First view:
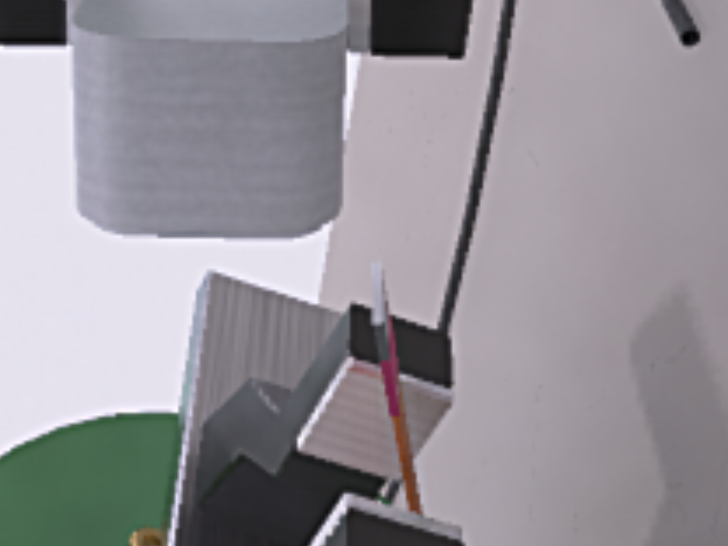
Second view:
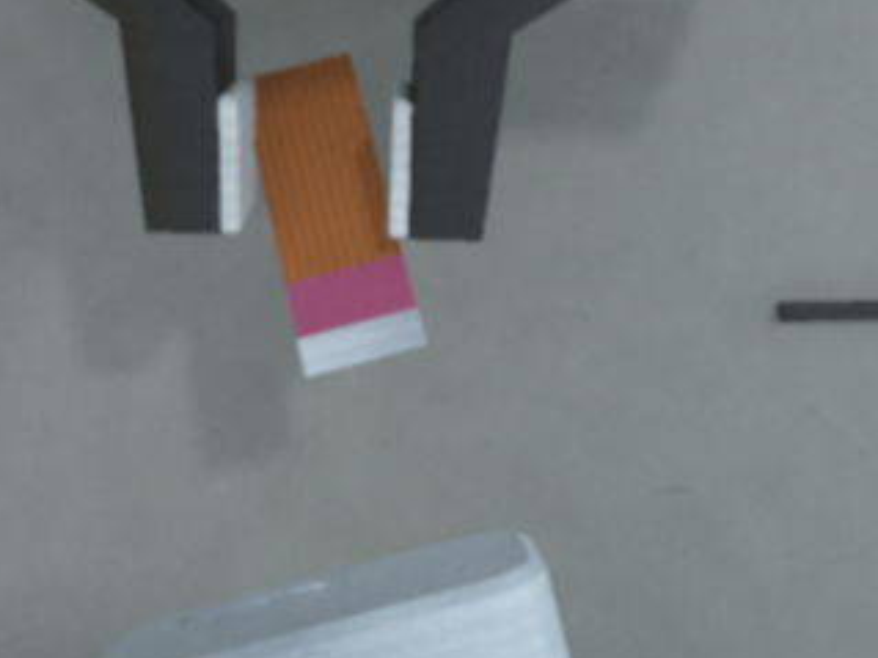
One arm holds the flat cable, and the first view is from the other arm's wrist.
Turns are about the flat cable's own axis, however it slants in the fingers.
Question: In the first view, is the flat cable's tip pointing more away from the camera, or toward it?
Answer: Toward
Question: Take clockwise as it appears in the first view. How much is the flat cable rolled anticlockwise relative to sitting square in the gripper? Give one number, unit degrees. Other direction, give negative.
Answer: 3
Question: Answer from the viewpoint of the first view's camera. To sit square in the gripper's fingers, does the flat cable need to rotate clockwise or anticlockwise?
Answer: Clockwise
